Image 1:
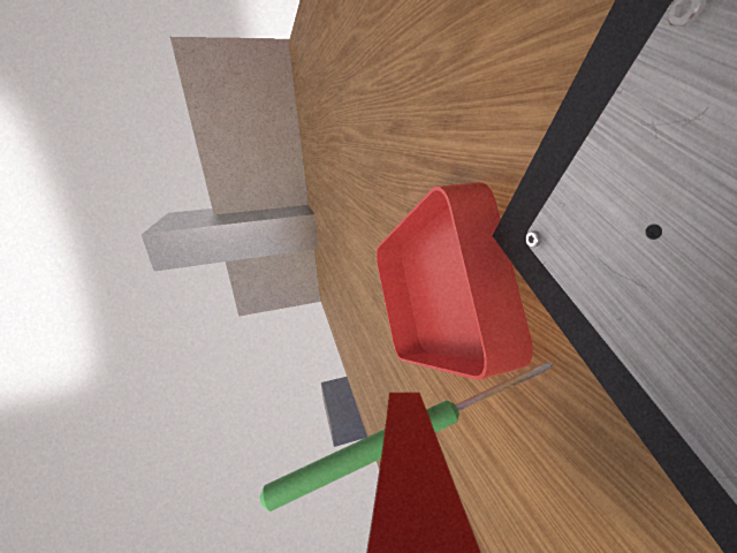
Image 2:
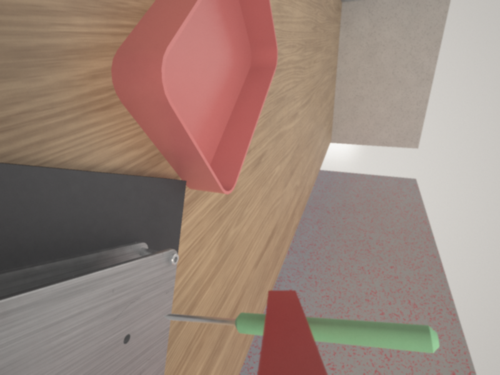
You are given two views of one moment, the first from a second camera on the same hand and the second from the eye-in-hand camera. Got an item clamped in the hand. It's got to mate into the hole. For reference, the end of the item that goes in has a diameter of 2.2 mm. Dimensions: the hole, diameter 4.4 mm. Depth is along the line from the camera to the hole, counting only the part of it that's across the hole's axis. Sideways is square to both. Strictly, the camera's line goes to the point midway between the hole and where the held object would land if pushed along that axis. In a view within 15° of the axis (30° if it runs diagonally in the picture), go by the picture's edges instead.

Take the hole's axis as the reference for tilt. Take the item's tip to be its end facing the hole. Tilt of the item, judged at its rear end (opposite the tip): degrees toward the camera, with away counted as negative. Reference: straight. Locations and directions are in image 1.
-9.9°

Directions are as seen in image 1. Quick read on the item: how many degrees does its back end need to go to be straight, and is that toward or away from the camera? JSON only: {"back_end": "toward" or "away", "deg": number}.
{"back_end": "toward", "deg": 9.9}

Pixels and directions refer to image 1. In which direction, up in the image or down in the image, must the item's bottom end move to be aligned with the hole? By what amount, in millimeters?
Up, 30 mm

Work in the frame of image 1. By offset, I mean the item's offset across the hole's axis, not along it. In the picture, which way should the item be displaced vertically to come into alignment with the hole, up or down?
Up

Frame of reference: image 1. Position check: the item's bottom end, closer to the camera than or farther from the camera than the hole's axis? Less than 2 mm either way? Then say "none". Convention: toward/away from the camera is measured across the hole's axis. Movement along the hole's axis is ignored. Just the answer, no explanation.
Farther
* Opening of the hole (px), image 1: (653, 231)
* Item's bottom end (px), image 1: (552, 363)
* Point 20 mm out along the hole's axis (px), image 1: (597, 241)
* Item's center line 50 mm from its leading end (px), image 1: (394, 437)
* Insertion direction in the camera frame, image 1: [0.96, -0.16, 0.24]
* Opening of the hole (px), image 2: (126, 339)
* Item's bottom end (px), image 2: (163, 316)
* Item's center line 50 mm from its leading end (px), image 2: (292, 327)
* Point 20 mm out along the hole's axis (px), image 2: (161, 351)
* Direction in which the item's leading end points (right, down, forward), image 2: [-0.90, 0.12, 0.42]
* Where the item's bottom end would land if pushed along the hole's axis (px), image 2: (98, 295)
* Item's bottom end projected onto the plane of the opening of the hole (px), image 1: (636, 340)
